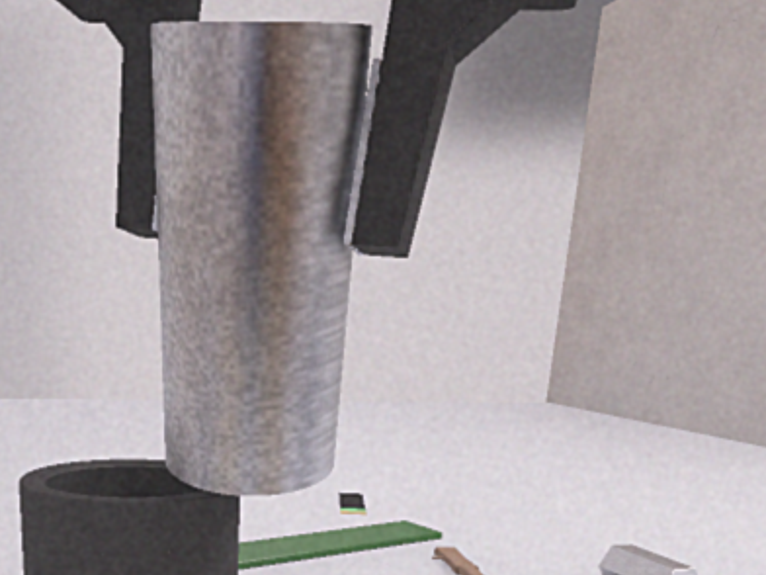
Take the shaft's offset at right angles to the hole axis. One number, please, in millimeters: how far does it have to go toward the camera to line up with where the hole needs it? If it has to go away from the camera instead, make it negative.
-15 mm
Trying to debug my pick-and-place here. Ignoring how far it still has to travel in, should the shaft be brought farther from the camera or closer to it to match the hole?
Farther
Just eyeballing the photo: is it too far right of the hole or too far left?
It's too far right.
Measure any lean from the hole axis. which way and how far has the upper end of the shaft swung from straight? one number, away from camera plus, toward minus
-14.3°
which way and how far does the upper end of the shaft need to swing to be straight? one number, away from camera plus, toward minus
+14.3°
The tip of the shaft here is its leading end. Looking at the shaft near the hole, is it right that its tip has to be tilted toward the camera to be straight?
Yes
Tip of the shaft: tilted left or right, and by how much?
Right by 1.5°
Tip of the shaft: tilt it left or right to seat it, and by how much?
Left by 1.5°
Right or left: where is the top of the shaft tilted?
left
